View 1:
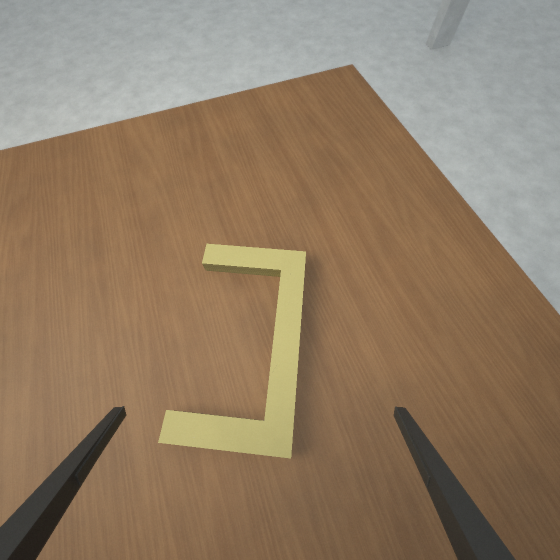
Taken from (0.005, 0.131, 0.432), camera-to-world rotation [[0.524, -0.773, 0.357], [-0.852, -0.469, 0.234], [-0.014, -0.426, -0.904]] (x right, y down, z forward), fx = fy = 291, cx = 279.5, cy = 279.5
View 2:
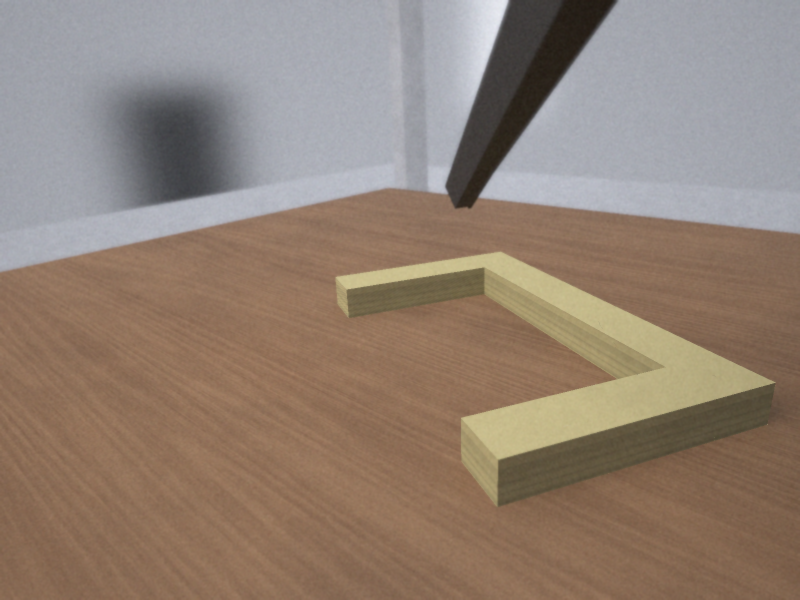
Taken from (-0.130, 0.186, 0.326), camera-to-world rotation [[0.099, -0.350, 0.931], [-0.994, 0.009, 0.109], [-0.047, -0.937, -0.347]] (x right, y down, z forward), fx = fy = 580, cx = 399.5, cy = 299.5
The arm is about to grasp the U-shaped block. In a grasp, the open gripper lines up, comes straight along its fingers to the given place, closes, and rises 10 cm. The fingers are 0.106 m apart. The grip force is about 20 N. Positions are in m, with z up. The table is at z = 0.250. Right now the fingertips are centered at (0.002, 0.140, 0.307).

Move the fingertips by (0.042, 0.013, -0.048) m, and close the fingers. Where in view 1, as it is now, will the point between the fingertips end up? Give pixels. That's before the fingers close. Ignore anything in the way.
(285, 334)

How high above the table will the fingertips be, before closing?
0.009 m

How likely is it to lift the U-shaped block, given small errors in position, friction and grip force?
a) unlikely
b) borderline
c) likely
b

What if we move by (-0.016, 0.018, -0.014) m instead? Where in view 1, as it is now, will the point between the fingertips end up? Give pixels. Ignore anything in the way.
(206, 421)

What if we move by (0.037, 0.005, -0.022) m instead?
(294, 339)

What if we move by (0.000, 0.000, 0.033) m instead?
(250, 408)

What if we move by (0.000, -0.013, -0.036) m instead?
(285, 426)
